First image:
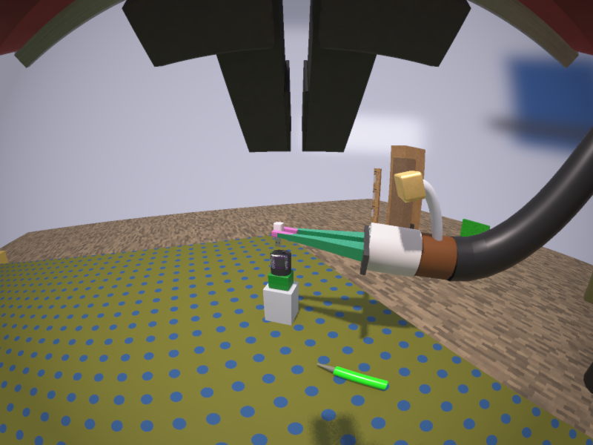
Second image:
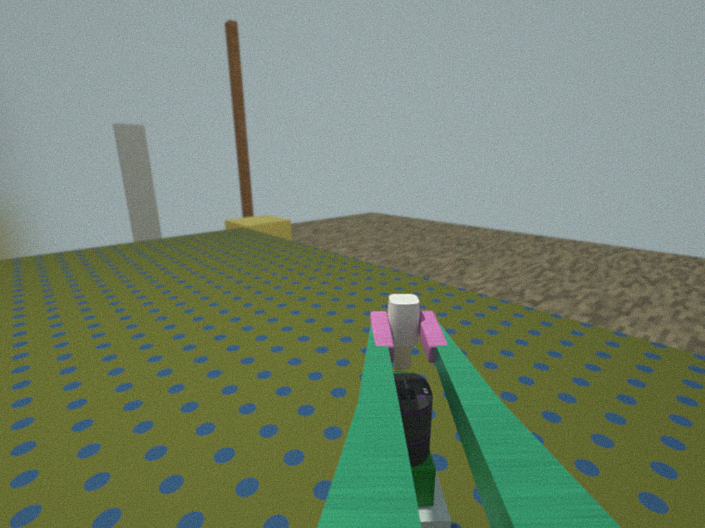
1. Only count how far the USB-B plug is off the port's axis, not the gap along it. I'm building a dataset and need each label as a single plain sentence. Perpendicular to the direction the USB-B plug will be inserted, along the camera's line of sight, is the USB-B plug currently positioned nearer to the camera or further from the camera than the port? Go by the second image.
It is positioned further from the camera.
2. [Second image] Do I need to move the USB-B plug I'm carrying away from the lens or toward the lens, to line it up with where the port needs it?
I need to move it toward the lens.
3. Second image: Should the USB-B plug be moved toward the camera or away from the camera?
toward the camera
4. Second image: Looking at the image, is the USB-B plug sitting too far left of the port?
Yes
